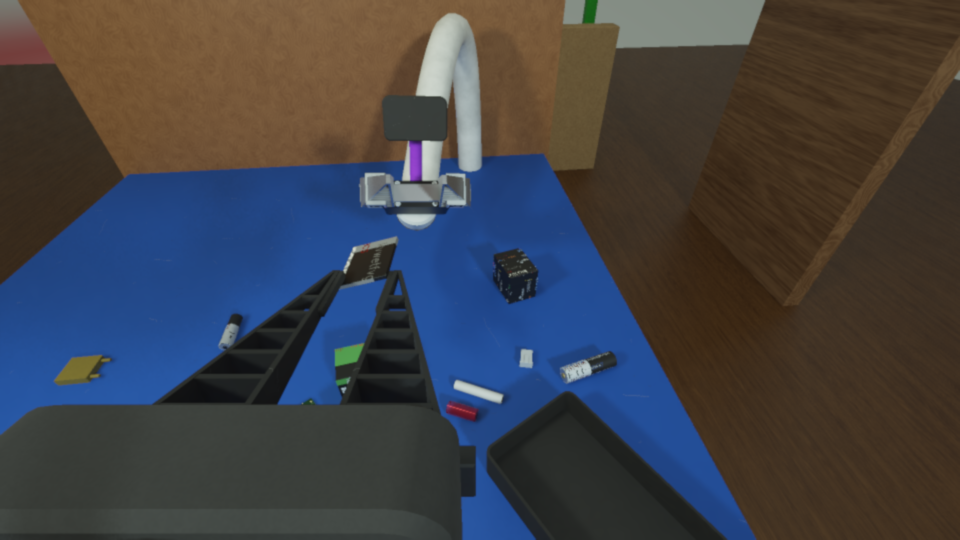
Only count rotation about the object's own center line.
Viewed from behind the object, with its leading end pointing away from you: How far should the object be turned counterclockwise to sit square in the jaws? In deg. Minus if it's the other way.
-16

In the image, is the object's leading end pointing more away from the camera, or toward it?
Away

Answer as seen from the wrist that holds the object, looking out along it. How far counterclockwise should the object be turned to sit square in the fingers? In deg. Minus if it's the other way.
-16

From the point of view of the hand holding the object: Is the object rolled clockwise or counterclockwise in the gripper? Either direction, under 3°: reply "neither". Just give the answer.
Counterclockwise
